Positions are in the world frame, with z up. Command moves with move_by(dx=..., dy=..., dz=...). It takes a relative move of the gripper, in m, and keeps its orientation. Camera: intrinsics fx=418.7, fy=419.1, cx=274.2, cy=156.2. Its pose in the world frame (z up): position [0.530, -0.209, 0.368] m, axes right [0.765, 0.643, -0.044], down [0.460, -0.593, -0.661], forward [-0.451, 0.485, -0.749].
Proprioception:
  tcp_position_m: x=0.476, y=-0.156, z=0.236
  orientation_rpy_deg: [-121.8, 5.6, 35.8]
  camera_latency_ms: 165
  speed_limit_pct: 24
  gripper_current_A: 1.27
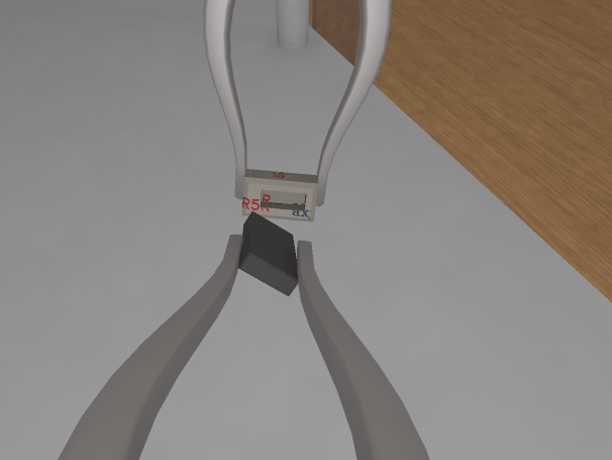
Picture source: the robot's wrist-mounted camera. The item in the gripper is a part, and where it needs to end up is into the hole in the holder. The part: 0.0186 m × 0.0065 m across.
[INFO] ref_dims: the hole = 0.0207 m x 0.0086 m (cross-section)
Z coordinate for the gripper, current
0.236 m
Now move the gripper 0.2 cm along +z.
move_by(dx=0.000, dy=0.000, dz=0.002)
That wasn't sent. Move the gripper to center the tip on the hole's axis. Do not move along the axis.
move_by(dx=0.004, dy=0.004, dz=0.001)
